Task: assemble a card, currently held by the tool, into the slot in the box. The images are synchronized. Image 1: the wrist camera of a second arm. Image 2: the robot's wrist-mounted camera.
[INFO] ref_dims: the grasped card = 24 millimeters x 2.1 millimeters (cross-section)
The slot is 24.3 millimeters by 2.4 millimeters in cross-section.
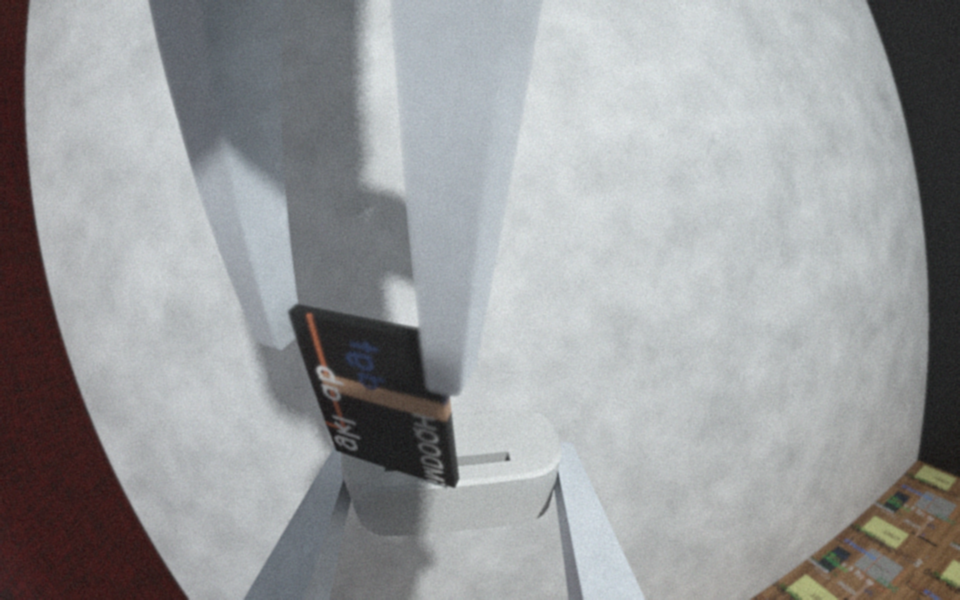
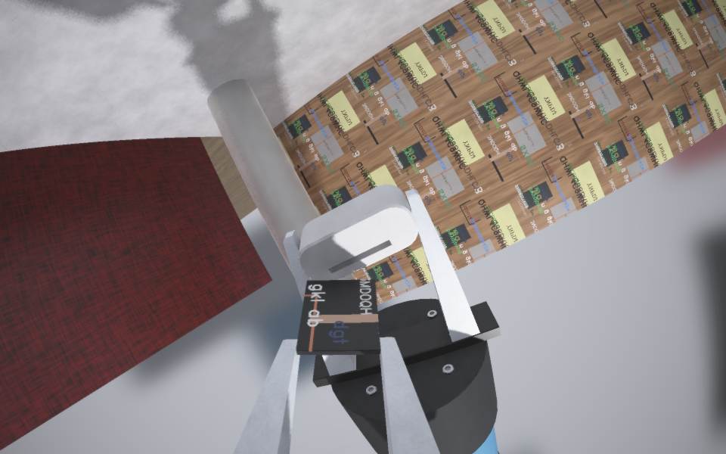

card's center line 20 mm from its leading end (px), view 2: x=339, y=323
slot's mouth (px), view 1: x=446, y=462
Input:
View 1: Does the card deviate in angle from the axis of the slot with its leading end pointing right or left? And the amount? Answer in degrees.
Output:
right, 3°
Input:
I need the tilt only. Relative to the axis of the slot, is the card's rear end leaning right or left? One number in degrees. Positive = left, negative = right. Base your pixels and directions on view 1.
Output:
3
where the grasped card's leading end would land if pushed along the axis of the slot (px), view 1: x=397, y=479
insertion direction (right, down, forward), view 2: [-0.07, -0.49, 0.87]
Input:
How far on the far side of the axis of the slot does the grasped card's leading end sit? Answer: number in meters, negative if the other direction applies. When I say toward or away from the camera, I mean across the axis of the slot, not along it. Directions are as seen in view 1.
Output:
-0.0029
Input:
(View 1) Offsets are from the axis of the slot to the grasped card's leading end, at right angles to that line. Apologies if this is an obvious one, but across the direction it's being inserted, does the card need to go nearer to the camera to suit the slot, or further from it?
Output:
further
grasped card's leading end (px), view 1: x=394, y=466
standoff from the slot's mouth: 0.0043 m
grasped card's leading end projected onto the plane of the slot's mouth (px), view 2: x=340, y=274
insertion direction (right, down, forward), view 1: [-0.02, 0.85, 0.53]
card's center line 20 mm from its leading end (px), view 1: x=373, y=385
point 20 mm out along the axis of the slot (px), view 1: x=442, y=386
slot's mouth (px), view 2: x=359, y=257
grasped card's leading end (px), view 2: x=341, y=281
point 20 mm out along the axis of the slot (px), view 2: x=363, y=294
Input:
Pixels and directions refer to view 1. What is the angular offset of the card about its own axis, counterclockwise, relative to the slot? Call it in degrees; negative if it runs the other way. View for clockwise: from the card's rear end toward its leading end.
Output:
-27
